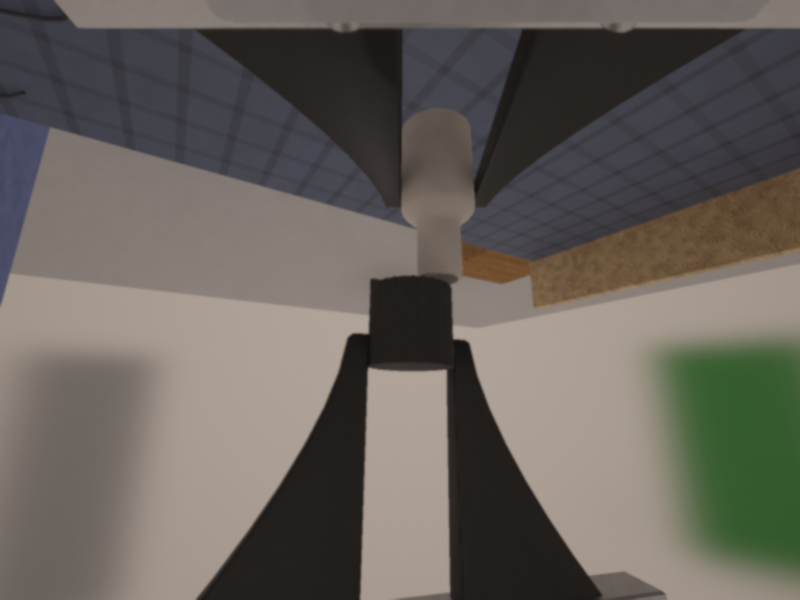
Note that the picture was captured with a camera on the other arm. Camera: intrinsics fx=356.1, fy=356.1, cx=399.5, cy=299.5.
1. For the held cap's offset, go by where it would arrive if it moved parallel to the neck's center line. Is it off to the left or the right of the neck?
left

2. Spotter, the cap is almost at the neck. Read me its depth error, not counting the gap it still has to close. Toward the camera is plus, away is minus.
+5.7 mm

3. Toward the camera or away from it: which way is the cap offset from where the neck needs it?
Toward

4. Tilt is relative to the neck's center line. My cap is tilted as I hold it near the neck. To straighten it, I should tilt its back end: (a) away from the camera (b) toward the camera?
a

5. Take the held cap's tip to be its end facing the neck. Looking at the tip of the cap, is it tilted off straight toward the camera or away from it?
Away

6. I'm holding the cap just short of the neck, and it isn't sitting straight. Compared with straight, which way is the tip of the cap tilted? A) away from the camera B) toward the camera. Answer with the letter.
A
